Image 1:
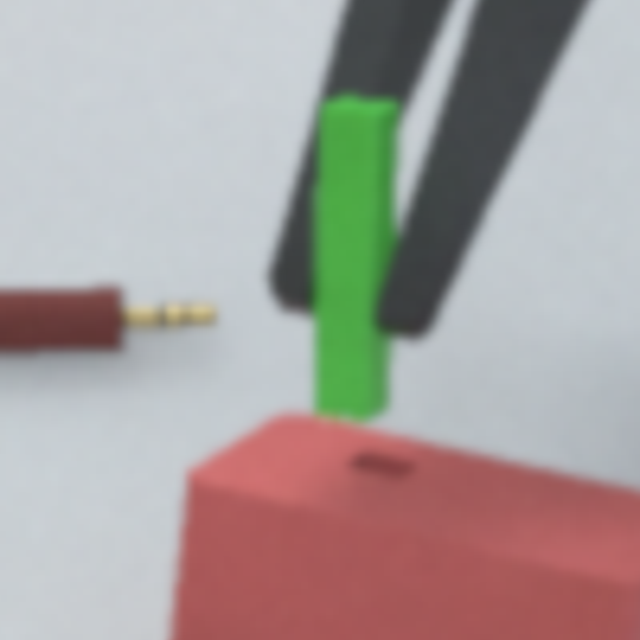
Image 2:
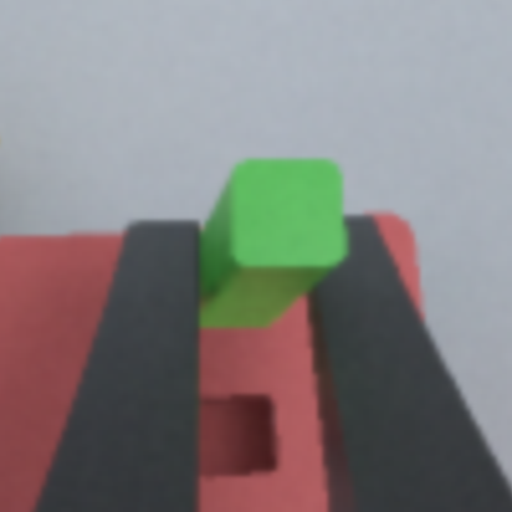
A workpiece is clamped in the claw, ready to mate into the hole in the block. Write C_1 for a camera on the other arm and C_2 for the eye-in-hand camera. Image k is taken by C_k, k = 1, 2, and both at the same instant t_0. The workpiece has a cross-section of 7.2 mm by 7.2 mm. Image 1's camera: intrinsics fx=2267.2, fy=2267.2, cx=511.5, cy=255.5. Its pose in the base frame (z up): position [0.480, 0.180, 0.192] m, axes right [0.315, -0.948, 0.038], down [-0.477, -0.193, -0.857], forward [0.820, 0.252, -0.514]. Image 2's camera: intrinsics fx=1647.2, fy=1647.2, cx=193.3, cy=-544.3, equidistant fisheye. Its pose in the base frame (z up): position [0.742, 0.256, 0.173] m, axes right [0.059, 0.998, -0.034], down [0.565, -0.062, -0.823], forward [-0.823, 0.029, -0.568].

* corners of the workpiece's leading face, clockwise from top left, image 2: [187, 247], [272, 246], [275, 327], [188, 328]
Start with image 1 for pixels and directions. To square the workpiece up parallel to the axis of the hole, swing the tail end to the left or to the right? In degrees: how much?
5° right
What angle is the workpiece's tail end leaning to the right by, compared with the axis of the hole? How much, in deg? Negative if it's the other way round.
-5
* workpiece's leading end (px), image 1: [351, 411]
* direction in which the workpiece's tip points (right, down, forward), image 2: [-0.08, 0.60, 0.79]
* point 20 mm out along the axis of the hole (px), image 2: [237, 424]
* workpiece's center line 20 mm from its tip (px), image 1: [356, 239]
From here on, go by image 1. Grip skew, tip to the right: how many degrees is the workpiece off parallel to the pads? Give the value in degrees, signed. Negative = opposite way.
6
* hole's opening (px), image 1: [382, 464]
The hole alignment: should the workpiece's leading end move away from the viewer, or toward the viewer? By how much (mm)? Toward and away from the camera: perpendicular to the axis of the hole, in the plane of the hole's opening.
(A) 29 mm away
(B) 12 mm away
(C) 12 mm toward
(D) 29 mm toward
B
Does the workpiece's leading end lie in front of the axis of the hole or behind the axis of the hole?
in front
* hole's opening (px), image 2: [234, 435]
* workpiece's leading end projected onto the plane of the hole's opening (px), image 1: [341, 492]
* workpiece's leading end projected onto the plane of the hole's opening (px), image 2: [230, 301]
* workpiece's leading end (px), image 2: [231, 287]
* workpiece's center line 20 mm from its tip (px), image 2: [260, 249]
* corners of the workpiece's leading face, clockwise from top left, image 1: [309, 414], [335, 399], [393, 407], [368, 423]
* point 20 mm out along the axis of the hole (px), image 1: [403, 304]
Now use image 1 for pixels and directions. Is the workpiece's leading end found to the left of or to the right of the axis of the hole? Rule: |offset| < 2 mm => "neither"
left
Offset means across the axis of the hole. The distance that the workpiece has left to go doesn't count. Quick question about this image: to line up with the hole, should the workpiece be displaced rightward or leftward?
It should be displaced rightward.
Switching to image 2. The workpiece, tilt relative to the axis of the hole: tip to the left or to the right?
left
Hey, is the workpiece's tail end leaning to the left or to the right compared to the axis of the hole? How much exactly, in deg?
6° right
